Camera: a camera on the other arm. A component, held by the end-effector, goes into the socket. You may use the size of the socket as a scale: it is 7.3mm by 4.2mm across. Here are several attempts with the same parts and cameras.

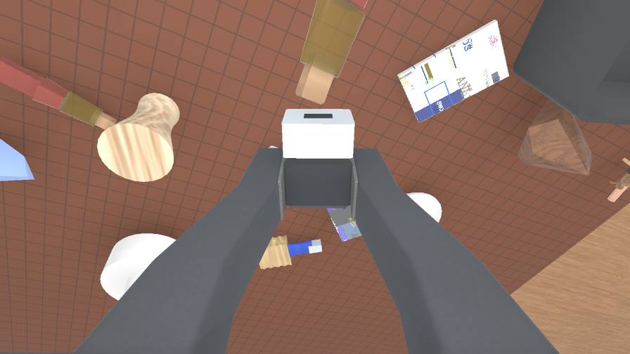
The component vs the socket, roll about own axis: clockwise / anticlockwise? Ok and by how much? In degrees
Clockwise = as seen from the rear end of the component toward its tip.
anticlockwise, 28 deg
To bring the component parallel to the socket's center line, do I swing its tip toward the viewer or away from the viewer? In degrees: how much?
away, 14 deg
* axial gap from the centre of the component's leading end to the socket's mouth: 3.9 mm

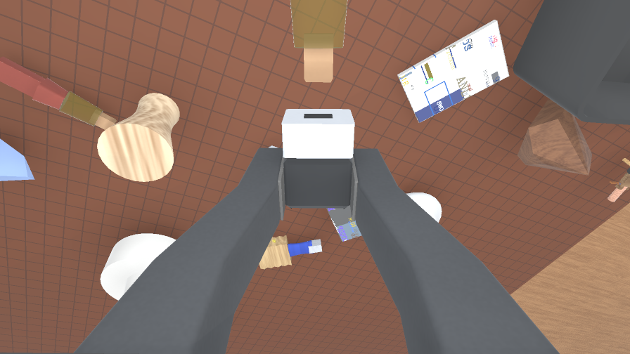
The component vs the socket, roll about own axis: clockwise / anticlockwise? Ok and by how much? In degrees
0 deg
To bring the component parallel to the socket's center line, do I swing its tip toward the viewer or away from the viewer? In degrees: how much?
0 deg
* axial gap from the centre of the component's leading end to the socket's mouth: 8.7 mm

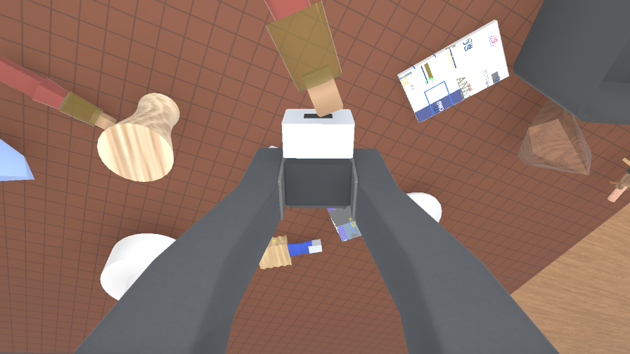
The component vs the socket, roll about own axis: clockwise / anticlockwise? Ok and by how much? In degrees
anticlockwise, 1 deg
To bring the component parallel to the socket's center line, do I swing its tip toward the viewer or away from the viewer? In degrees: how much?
toward, 2 deg
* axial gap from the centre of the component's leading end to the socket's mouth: 1.3 mm

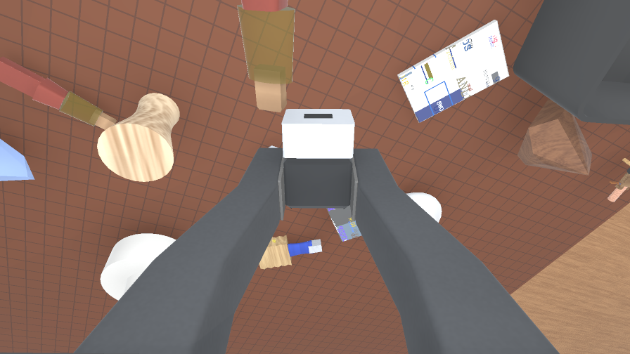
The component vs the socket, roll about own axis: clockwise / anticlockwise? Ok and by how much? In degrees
clockwise, 17 deg
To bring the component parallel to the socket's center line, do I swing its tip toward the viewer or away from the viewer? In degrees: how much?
toward, 11 deg
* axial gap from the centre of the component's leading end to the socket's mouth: 1.2 mm

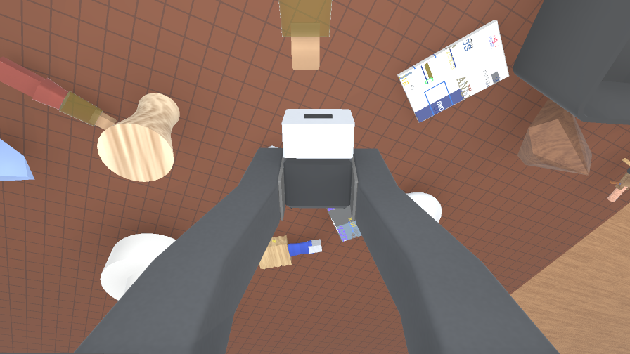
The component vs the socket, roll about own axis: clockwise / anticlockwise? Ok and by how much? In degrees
0 deg
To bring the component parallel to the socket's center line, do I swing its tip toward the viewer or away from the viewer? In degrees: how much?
0 deg
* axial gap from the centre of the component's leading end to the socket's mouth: 10.8 mm

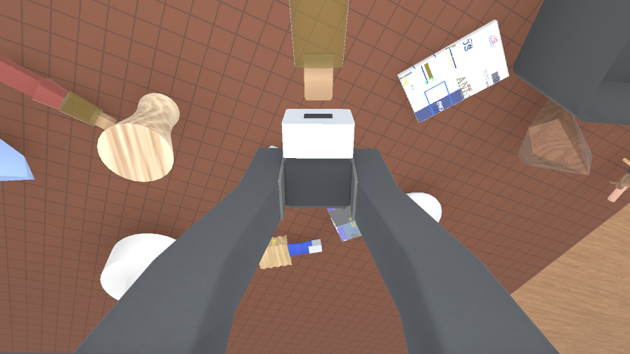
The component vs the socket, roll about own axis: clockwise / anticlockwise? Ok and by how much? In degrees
0 deg
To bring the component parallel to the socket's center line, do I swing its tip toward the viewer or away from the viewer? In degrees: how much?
0 deg
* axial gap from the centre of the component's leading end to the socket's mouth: 4.4 mm

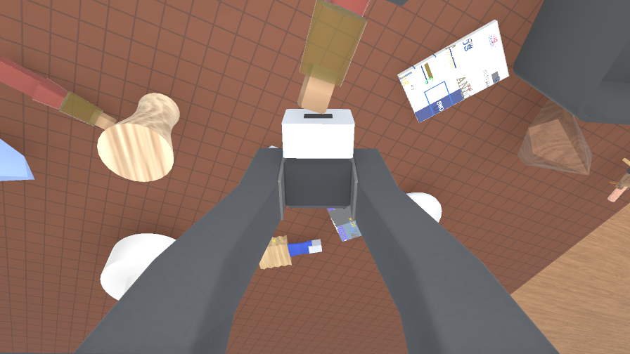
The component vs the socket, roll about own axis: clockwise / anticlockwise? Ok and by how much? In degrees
anticlockwise, 18 deg
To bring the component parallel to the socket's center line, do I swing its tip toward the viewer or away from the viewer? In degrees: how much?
away, 10 deg
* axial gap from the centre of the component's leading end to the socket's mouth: 1.6 mm

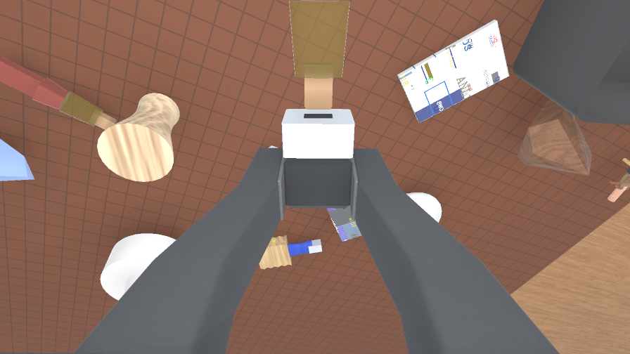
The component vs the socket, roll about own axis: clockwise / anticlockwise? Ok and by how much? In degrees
0 deg
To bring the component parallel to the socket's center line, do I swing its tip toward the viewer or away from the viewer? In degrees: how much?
0 deg
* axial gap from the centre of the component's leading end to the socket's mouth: 2.0 mm
